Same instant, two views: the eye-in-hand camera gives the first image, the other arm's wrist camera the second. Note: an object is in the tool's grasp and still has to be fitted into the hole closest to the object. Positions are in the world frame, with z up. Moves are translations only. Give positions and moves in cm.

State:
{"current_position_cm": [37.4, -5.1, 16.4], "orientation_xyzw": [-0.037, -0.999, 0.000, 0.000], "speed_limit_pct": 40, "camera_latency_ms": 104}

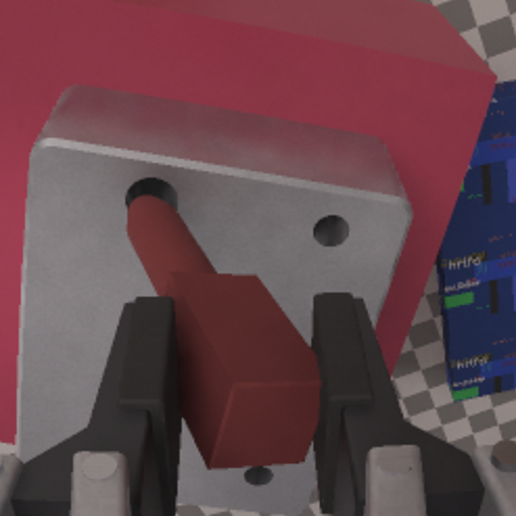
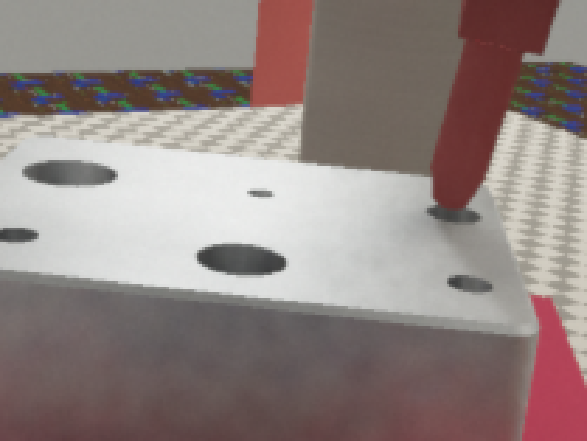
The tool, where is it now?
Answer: [37.4, -5.1, 16.4]

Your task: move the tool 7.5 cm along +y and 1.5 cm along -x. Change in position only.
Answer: [-1.5, 7.5, 0.0]

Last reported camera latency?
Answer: 104 ms

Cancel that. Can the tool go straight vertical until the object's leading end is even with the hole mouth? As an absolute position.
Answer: [37.4, -5.1, 16.1]
